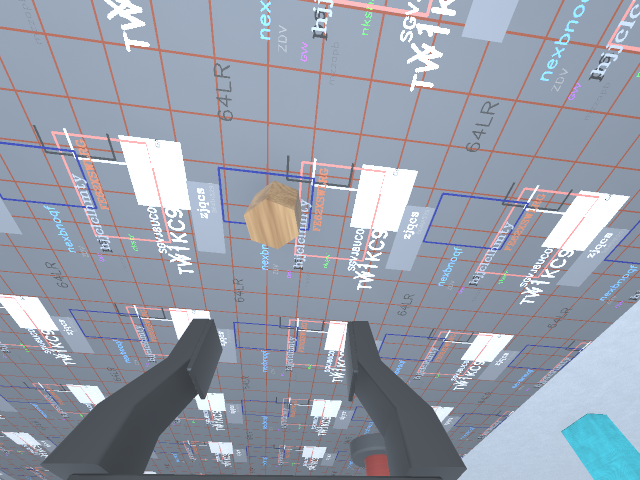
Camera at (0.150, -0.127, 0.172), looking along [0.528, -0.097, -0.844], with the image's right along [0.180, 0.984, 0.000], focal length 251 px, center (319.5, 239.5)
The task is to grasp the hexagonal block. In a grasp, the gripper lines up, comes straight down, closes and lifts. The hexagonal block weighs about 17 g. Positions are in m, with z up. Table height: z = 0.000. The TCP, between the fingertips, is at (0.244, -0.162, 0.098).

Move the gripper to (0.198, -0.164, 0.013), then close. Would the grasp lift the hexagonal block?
No.

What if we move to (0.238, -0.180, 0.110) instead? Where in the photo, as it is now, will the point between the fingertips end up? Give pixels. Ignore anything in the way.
(233, 354)

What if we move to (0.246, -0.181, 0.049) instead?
(264, 274)

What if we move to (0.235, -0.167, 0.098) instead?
(266, 324)

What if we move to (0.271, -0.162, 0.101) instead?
(295, 374)
